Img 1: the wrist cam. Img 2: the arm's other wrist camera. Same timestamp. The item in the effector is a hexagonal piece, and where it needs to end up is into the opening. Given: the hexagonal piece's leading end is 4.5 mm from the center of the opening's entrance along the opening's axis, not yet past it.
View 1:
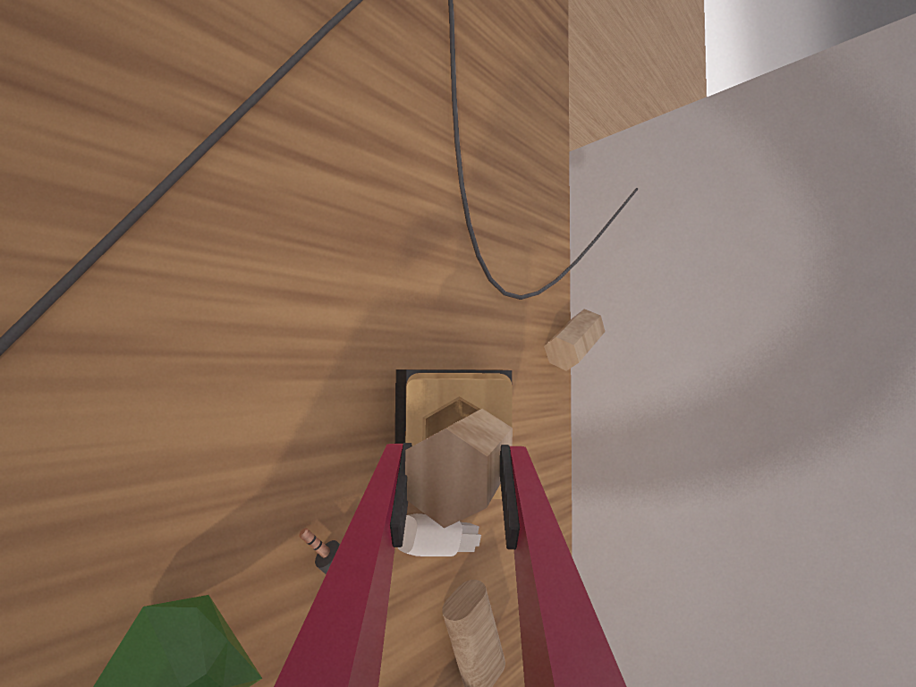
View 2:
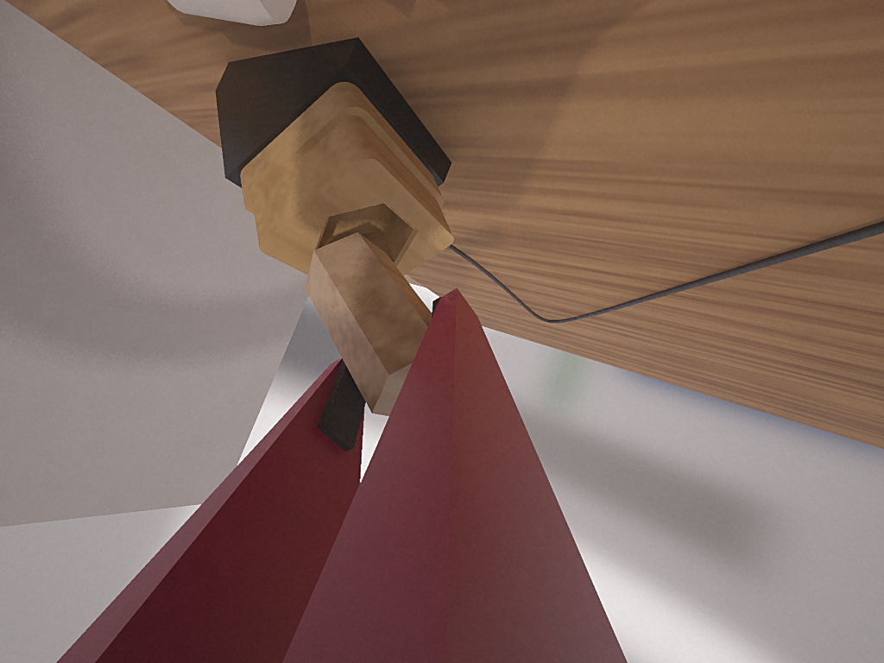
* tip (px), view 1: (481, 443)
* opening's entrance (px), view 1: (459, 438)
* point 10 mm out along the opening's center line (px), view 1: (459, 444)
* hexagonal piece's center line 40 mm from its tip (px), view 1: (448, 475)
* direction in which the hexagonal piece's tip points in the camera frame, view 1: [0.27, 0.04, 0.96]
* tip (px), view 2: (346, 270)
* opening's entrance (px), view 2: (366, 244)
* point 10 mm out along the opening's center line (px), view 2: (374, 272)
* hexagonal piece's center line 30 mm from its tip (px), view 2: (395, 345)
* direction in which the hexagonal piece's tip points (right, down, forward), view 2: [-0.51, -0.68, 0.52]
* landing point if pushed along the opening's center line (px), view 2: (343, 258)
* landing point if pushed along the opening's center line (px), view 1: (481, 441)
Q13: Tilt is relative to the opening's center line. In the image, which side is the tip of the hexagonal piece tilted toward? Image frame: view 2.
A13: Left
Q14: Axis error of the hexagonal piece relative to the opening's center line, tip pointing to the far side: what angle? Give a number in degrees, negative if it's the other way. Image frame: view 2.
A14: 9
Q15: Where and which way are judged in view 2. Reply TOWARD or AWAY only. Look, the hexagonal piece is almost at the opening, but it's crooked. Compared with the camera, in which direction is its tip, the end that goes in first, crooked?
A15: AWAY
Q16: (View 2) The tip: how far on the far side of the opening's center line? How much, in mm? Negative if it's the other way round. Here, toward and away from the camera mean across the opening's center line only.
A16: 3.3
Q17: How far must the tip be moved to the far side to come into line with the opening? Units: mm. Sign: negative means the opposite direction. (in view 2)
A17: -3.3
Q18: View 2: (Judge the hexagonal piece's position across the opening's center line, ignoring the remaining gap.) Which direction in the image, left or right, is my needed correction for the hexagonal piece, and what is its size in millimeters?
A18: Right, 7.2 mm
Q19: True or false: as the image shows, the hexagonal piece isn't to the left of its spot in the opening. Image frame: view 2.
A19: False
